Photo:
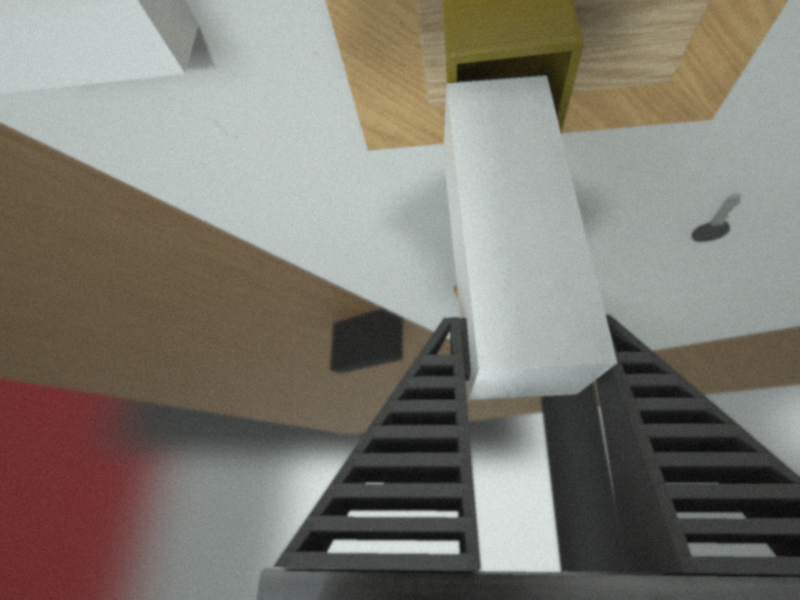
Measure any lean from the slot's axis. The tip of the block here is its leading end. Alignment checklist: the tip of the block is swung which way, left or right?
left
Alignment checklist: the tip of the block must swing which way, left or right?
right
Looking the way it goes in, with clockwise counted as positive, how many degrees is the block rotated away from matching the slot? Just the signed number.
+4
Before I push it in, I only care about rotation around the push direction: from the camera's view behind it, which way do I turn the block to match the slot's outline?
Counterclockwise
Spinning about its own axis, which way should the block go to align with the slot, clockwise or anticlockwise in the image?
It should go anticlockwise.
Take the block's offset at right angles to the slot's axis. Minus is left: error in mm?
-6.1 mm
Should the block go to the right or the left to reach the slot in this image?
The right
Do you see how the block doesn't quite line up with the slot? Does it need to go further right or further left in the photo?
It needs to go further right.
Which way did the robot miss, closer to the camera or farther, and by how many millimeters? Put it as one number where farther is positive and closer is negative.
+2.6 mm
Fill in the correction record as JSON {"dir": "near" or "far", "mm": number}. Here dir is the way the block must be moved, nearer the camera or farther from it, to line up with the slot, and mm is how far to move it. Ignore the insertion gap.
{"dir": "near", "mm": 2.6}
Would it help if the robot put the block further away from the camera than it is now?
No
